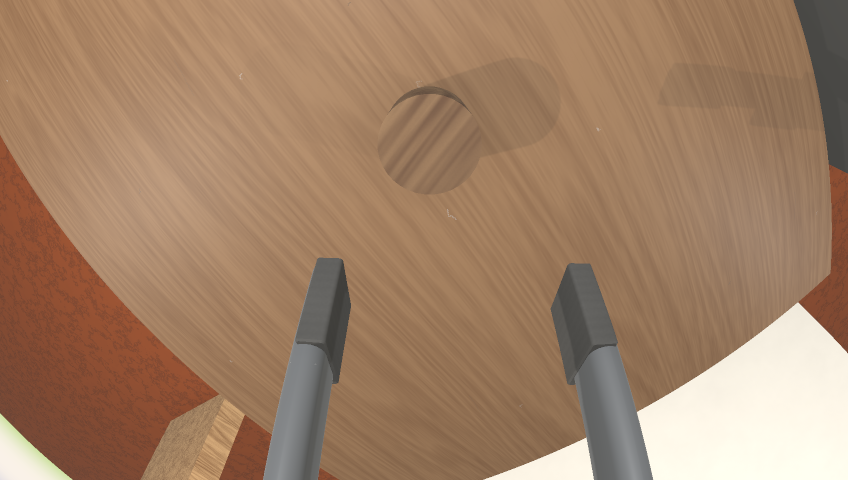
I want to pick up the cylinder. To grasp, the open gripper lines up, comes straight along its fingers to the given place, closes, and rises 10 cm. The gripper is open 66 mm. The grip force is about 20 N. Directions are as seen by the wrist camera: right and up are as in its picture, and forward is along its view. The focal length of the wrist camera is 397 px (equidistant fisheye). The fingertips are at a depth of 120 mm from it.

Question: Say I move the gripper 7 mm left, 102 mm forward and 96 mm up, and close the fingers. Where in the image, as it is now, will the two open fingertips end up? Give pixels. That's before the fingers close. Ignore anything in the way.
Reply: (372, 99) and (484, 102)

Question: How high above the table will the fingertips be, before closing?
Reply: 12 mm

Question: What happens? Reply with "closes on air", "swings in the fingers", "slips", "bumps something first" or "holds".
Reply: holds

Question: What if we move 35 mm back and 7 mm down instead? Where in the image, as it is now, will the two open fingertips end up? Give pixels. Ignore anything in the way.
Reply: (319, 332) and (603, 334)

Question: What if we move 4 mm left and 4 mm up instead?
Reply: (336, 271) and (547, 275)

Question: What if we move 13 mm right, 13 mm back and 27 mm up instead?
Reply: (385, 191) and (612, 200)

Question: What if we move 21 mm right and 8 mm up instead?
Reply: (415, 257) and (616, 260)
